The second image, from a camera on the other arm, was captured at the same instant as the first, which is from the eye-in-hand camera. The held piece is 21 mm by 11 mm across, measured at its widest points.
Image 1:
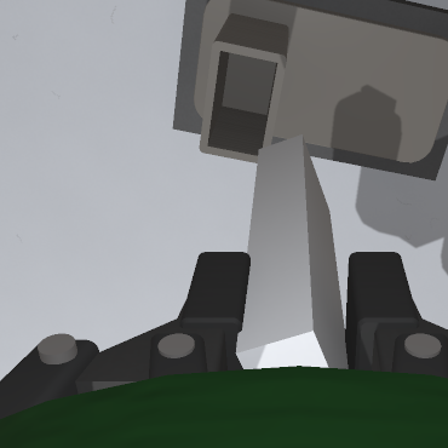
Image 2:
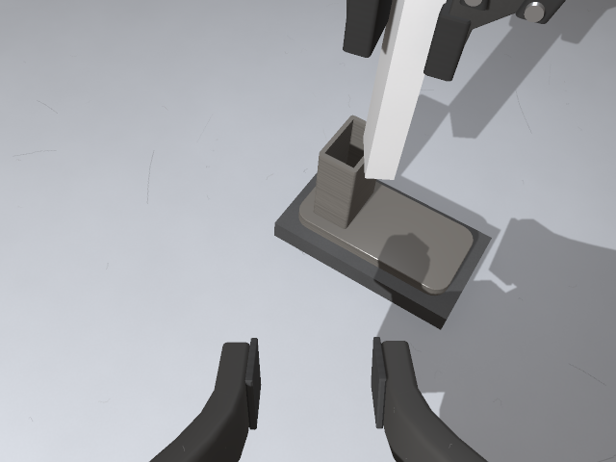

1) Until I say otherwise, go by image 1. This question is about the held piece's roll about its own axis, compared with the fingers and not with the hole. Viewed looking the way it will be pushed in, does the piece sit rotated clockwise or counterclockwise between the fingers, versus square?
counterclockwise
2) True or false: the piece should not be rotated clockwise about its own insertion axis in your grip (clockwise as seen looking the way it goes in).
False
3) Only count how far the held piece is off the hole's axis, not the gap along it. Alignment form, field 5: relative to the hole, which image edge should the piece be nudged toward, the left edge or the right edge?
Left edge
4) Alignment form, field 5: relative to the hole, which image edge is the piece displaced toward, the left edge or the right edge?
Right edge
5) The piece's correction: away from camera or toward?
Toward the camera.
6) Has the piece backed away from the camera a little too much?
Yes
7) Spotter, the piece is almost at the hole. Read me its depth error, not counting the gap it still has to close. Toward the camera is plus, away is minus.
-13 mm
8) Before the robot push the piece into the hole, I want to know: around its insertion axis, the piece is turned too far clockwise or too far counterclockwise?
Too far counterclockwise
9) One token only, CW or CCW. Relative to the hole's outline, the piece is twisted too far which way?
CCW
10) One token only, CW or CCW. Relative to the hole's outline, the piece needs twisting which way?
CW
